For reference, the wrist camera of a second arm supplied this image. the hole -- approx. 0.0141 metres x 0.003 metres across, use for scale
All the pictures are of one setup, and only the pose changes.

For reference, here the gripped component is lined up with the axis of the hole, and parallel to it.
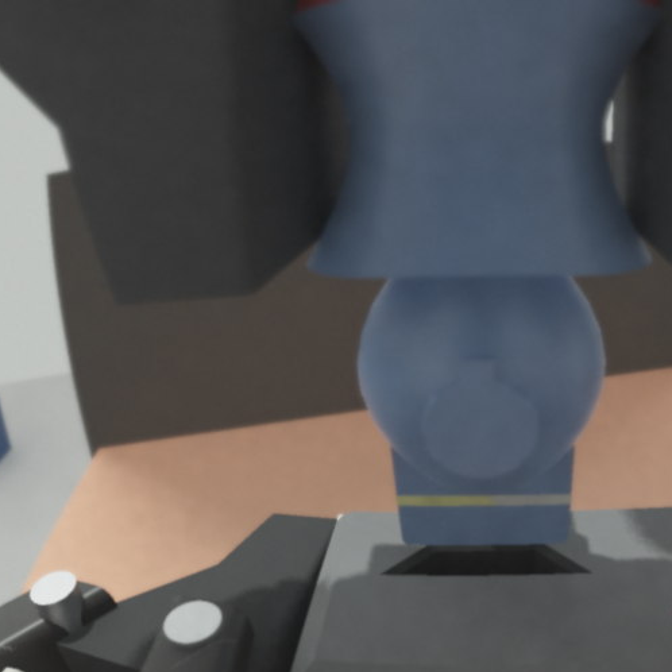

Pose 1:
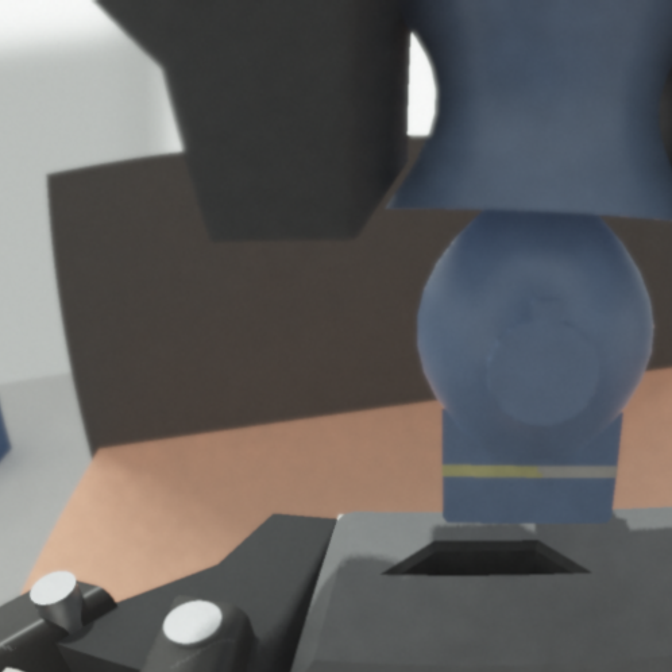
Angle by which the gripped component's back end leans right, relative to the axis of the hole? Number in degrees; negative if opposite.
2

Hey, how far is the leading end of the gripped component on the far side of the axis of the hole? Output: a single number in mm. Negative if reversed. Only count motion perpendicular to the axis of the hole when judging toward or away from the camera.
0.2

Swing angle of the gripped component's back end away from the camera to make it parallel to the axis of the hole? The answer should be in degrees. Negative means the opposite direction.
-10

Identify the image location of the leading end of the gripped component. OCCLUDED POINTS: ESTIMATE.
[526, 516]

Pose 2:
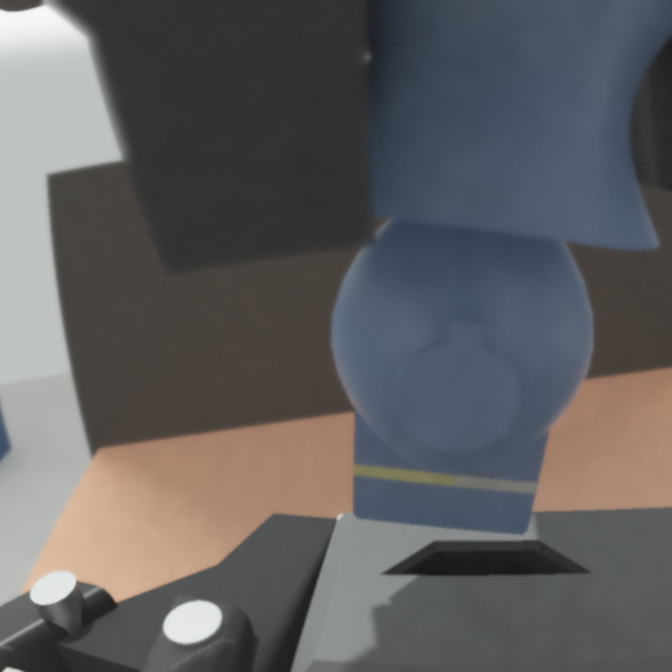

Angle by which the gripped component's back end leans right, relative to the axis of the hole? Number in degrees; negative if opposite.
9

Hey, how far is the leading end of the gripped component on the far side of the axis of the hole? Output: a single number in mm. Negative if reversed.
-1.1

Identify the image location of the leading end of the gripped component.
[440, 517]

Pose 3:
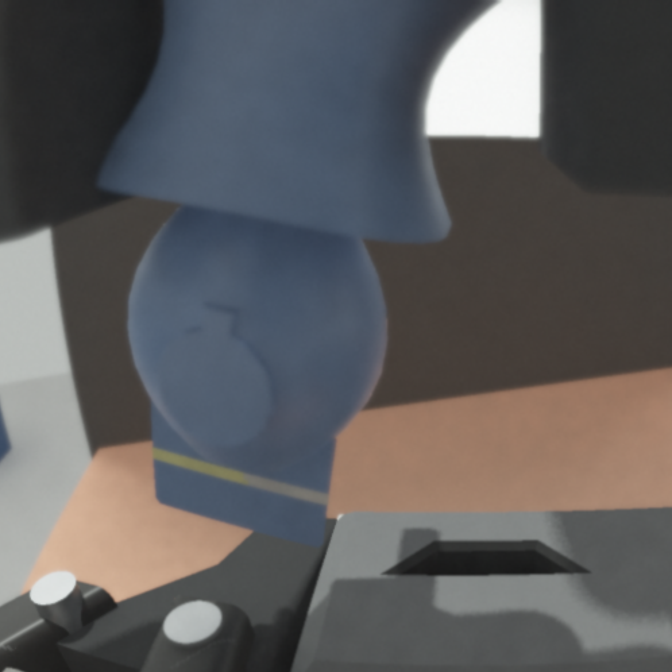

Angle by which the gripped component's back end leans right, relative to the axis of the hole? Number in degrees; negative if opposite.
15

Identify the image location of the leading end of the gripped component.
[241, 516]

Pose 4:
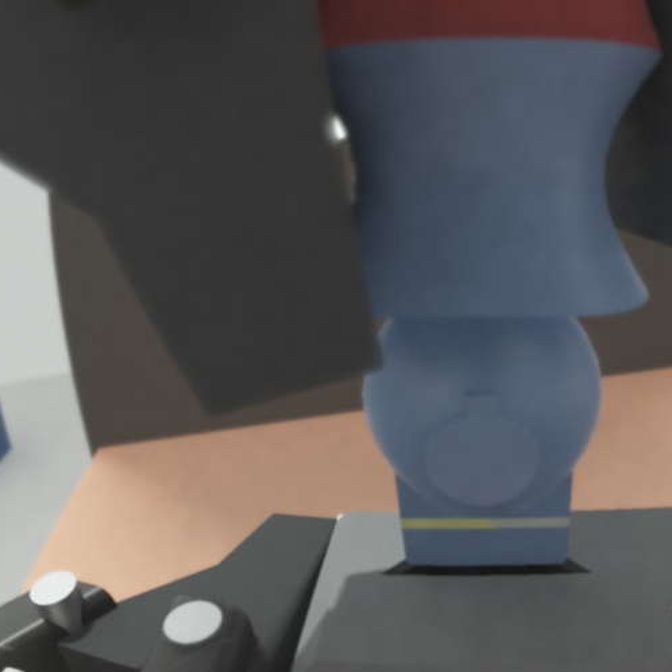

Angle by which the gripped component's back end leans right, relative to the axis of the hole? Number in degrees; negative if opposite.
0

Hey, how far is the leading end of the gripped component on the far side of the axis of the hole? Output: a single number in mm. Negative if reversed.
0.1

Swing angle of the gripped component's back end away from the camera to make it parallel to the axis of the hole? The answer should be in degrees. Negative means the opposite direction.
0

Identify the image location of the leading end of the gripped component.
[486, 555]

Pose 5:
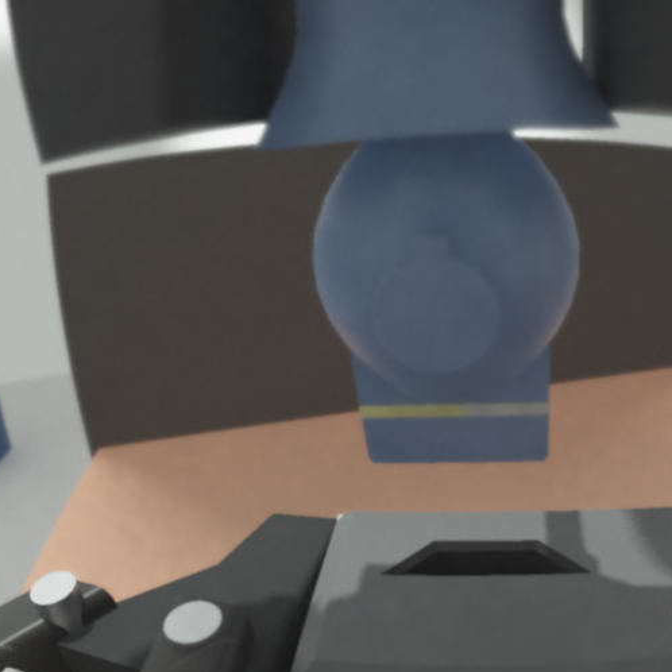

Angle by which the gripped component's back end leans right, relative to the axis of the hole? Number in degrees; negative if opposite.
-2

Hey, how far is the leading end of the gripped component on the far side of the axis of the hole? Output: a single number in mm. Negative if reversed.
0.5

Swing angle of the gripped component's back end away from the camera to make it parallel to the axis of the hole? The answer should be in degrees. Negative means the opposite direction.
2

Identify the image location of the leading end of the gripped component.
[458, 453]
